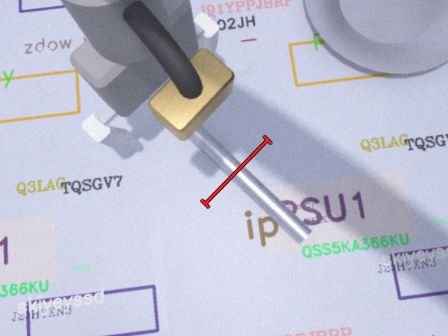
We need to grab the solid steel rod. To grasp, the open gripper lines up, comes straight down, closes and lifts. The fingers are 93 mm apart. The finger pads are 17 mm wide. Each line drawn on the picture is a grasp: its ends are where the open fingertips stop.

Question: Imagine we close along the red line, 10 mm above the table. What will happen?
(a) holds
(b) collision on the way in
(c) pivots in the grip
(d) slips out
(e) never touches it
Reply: a
